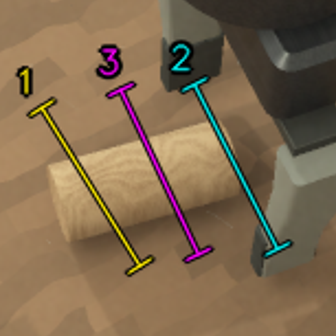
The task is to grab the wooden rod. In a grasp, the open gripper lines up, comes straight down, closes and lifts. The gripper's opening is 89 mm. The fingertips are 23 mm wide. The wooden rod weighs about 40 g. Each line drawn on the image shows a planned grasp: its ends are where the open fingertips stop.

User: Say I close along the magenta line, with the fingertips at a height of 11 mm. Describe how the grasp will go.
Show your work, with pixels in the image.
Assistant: Open fingertips: (120, 90) and (198, 254)
Way in: clear.
The fingers overlap it by 23 mm from their tips.
Width at the pads: 33 mm
Once gripped, the pads press on it head-on.
Weight: about 40 g
Center of mass: (142, 180), 10 mm horizontally from the middle of where it's gripped
The pads can hold that.
Answer: It's held firmly, and lifts cleanly.
